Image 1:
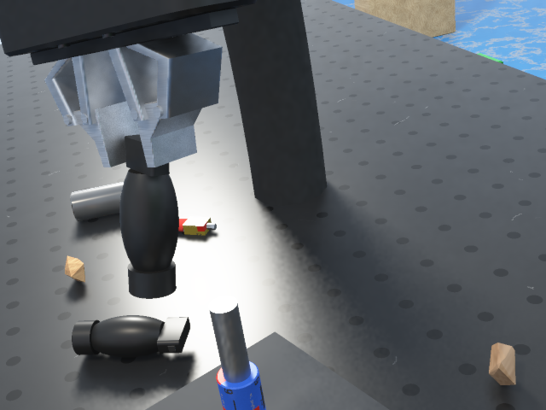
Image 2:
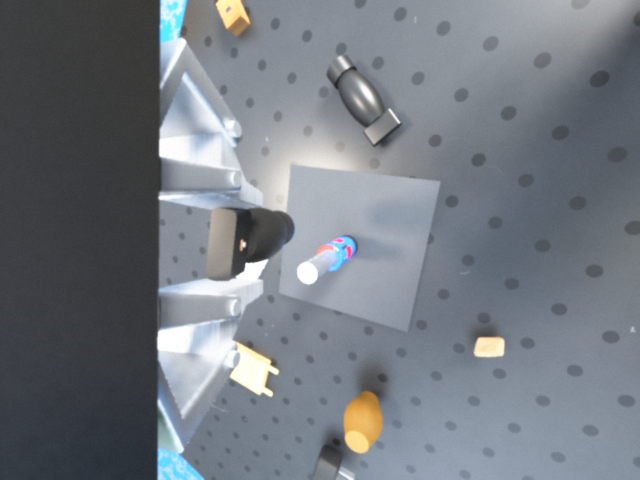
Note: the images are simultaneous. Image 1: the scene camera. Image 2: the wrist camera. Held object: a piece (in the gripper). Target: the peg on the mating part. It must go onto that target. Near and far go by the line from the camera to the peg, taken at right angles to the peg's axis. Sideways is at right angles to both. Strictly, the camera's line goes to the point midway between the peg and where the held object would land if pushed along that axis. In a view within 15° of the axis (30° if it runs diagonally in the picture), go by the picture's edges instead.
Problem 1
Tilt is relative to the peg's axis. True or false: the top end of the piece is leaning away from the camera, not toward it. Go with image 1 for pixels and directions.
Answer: True
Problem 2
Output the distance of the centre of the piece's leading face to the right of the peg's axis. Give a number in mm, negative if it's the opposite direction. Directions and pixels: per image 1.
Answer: -29
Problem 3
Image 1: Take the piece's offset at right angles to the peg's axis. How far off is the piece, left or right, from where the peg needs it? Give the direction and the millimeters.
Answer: 29 mm left
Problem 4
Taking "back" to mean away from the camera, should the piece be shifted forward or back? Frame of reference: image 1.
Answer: forward
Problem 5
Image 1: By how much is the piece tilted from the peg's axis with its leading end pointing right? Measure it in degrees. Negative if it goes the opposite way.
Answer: -10
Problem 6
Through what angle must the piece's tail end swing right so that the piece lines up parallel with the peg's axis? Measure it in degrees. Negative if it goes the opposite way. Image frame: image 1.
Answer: -10
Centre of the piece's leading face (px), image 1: (152, 290)
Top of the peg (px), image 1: (222, 304)
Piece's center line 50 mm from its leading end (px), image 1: (148, 184)
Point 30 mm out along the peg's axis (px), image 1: (211, 247)
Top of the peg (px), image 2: (307, 273)
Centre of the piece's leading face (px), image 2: (277, 228)
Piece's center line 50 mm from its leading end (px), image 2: (244, 238)
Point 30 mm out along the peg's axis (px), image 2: (283, 289)
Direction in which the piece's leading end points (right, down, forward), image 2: [0.13, -0.13, 0.98]
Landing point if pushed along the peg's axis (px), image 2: (283, 226)
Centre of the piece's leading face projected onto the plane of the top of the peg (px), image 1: (155, 301)
